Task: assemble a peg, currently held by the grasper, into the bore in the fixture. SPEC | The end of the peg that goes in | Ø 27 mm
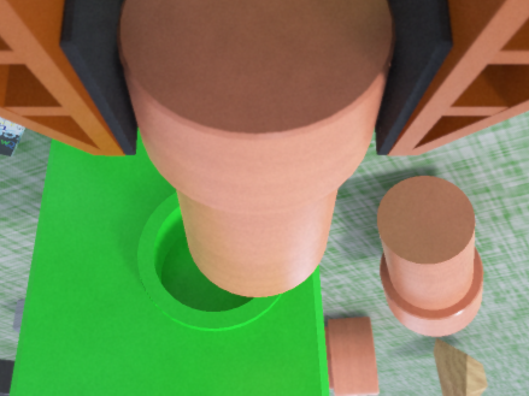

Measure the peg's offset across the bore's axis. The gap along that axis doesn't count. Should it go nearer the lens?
No

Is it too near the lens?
Yes

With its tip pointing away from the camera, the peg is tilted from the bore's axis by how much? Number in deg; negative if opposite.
0

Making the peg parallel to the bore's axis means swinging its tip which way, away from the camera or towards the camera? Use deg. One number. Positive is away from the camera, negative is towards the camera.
0
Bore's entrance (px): (215, 249)
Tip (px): (257, 227)
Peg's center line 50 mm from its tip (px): (256, 70)
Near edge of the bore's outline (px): (218, 311)
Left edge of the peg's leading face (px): (186, 232)
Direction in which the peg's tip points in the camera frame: [0.00, 0.57, 0.82]
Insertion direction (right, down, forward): [0.00, 0.57, 0.82]
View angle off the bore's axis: 23 deg

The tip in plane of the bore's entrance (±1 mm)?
No
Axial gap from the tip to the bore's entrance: 25.3 mm
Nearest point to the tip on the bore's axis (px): (209, 199)
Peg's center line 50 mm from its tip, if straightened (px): (257, 68)
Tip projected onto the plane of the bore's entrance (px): (257, 275)
